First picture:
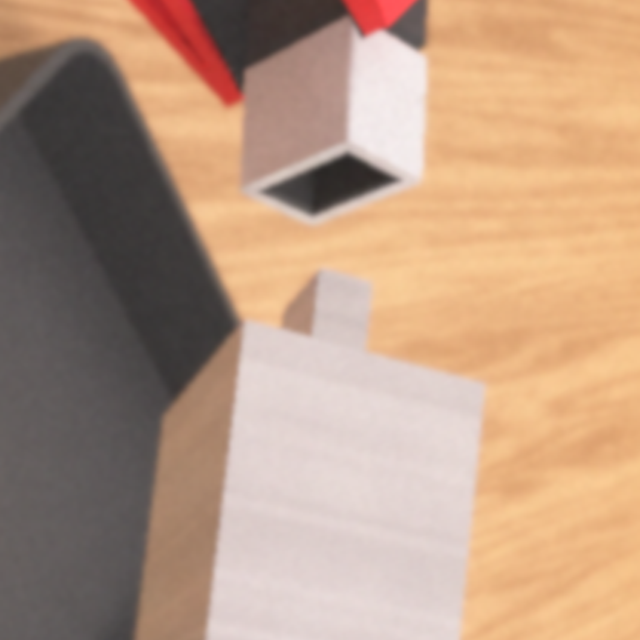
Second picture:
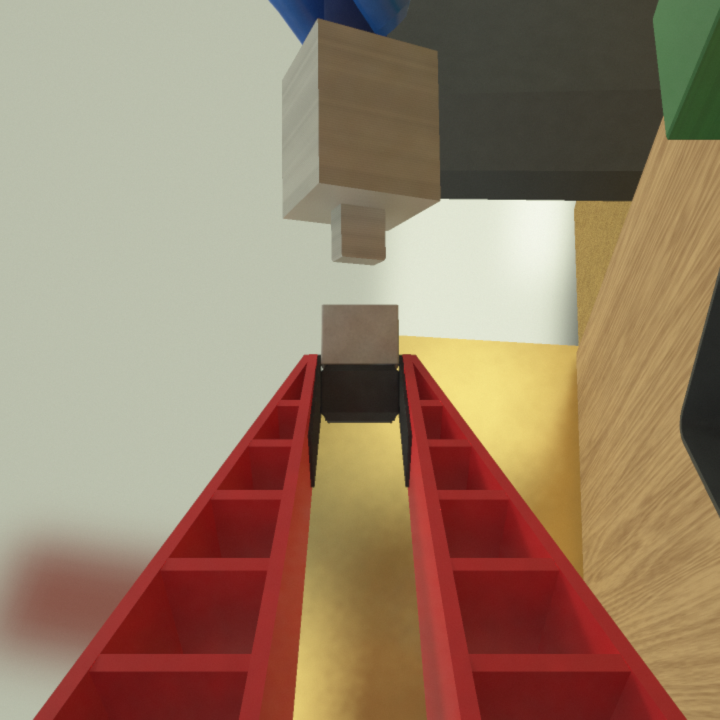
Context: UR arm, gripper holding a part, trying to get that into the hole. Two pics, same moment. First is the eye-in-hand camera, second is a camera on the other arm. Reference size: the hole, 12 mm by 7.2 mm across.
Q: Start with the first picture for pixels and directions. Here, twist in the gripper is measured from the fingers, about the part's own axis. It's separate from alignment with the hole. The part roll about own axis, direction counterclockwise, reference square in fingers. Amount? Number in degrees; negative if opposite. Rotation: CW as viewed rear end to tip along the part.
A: -19
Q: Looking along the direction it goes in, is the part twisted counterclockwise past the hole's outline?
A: Yes.
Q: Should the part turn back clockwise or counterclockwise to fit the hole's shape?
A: clockwise
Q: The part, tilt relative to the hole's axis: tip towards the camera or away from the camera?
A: Away
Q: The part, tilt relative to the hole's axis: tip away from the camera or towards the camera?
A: Away
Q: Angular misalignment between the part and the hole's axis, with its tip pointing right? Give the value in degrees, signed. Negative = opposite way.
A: 4
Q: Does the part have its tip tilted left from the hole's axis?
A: No
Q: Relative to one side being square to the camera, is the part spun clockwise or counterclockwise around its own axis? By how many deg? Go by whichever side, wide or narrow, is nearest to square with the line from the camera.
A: Clockwise, 19°
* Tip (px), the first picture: (327, 294)
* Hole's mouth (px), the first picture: (329, 185)
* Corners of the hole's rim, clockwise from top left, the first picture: (263, 191), (347, 154), (396, 180), (312, 214)
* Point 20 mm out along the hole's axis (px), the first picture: (321, 378)
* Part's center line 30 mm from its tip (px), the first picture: (294, 578)
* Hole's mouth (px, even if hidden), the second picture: (359, 311)
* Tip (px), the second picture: (358, 261)
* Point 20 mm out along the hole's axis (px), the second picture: (359, 224)
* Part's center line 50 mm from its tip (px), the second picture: (356, 42)
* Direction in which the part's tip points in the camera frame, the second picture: [0.01, 1.00, -0.06]
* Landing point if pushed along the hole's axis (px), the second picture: (358, 311)
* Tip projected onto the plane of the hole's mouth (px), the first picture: (331, 185)
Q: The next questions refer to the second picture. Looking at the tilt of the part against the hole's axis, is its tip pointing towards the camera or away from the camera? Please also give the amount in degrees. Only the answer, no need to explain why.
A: Away, 6°
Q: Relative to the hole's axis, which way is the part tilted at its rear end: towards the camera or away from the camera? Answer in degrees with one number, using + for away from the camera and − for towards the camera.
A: -6
